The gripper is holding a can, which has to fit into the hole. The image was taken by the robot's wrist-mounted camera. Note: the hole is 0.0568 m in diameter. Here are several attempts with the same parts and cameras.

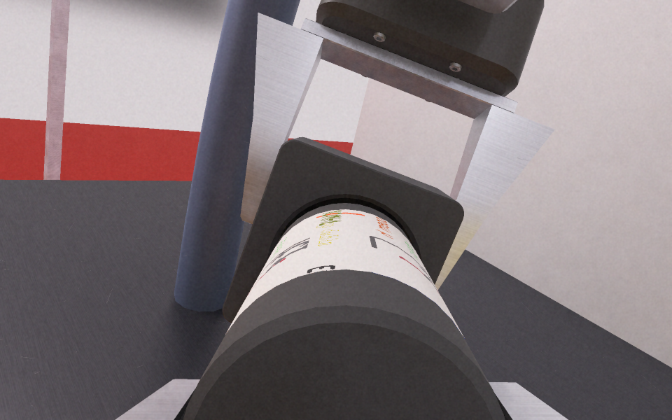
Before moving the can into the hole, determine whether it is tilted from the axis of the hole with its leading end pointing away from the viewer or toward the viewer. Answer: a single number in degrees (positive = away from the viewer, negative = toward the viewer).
0
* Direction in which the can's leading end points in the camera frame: [0.02, -0.16, 0.99]
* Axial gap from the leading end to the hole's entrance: 5 mm

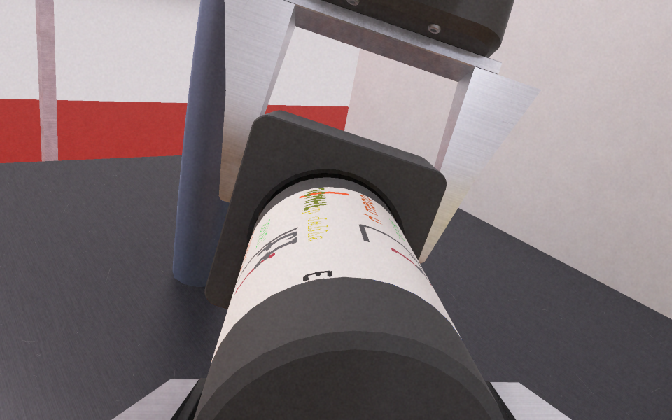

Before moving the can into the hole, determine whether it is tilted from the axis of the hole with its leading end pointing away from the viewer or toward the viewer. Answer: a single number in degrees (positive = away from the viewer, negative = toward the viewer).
-3
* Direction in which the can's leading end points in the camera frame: [-0.05, -0.28, 0.96]
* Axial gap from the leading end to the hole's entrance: 2 mm

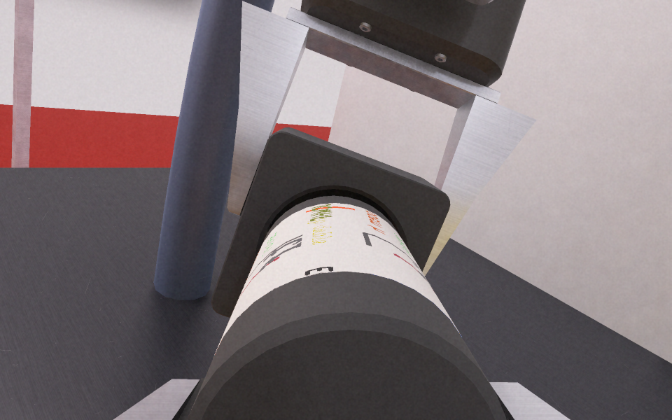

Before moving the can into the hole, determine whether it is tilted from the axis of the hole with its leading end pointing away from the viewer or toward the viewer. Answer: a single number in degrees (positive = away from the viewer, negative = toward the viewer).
0
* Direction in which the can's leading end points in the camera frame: [-0.03, -0.20, 0.98]
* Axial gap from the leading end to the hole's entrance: 7 mm

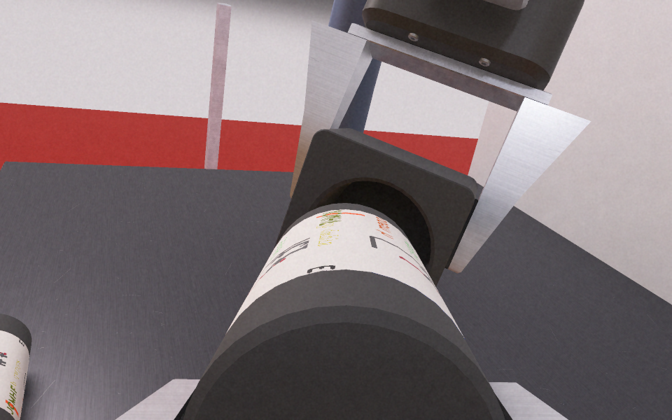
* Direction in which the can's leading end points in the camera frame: [0.02, -0.16, 0.99]
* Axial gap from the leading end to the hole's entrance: 34 mm
